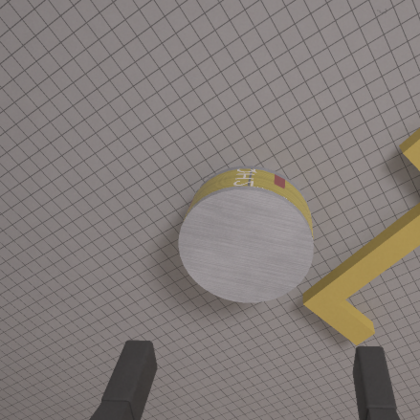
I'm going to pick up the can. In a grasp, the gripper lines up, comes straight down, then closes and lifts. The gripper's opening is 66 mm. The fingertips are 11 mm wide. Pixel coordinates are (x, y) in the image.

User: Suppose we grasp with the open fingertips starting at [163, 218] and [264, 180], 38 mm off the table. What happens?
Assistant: The fingers miss it, and close on air.
